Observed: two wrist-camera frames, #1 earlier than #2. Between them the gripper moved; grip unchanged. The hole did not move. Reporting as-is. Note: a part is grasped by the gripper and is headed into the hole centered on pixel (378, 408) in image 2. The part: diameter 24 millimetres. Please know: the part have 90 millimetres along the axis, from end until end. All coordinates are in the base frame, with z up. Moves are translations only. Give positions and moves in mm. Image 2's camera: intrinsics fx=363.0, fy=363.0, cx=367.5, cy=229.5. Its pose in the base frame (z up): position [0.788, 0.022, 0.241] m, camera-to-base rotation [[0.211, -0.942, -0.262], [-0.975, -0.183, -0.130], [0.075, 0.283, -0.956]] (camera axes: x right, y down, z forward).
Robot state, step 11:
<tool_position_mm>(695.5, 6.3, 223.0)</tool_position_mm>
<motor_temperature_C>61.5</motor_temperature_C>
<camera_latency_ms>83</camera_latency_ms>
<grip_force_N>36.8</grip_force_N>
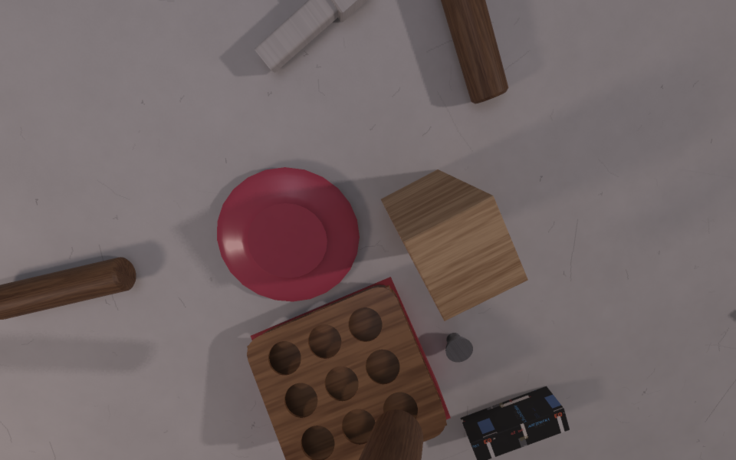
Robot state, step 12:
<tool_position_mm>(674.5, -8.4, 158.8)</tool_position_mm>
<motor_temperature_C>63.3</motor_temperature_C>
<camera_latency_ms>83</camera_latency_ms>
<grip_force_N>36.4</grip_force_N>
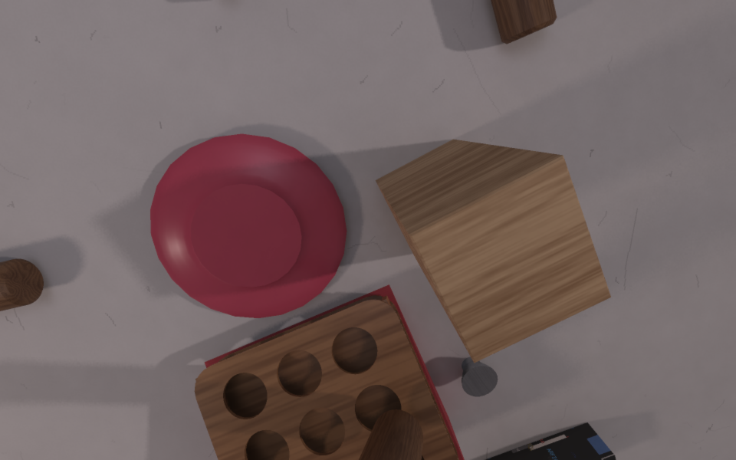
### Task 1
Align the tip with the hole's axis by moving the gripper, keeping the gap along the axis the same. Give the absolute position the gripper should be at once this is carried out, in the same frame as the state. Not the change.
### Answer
(678.0, 2.6, 155.1)
